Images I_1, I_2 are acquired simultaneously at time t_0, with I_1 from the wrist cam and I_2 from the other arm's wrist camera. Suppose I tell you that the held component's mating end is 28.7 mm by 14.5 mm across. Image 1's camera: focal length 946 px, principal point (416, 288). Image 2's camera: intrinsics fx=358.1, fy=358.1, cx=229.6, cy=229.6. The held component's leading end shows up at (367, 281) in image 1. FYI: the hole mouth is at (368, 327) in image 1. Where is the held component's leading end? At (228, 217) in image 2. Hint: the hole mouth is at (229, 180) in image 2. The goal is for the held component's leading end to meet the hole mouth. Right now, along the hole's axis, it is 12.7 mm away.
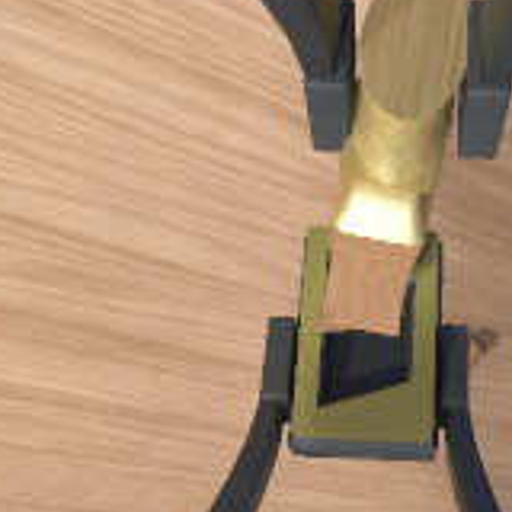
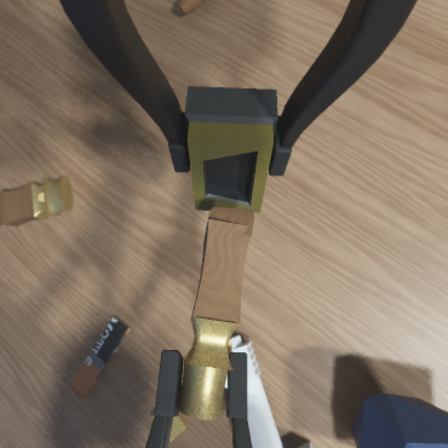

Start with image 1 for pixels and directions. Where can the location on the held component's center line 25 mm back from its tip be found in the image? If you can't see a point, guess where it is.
(382, 205)
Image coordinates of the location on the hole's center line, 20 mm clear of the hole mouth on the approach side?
(366, 294)
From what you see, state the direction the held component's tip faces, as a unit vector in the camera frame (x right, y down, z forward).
[-0.15, 0.50, 0.85]
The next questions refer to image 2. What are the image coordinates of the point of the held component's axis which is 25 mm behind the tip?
(218, 285)
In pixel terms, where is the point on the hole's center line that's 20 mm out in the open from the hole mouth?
(227, 228)
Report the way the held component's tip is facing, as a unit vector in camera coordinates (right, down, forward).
[0.14, -0.95, 0.29]
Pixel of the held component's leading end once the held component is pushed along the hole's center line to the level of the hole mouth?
(229, 189)
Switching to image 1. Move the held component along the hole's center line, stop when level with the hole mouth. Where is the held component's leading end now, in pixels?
(368, 302)
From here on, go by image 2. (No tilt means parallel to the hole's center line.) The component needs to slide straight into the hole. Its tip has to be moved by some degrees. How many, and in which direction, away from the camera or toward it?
11 degrees, away from the camera.
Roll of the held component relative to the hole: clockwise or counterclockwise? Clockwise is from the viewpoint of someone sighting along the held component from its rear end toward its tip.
Clockwise
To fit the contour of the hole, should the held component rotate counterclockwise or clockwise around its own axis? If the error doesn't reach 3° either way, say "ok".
Counterclockwise
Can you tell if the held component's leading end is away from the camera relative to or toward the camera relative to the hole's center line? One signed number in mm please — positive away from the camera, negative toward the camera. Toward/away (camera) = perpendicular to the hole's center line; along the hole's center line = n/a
5.3
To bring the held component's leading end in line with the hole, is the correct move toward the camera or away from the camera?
Toward
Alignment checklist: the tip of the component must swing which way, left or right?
left
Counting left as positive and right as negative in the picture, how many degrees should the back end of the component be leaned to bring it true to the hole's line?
-6°
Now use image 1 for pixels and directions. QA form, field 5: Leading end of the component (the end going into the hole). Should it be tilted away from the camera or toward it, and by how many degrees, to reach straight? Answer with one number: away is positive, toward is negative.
11°
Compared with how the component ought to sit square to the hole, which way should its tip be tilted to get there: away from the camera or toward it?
Away from the camera
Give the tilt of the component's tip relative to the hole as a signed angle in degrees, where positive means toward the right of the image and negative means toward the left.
-7°
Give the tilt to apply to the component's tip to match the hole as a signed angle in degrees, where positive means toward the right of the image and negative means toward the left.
+7°
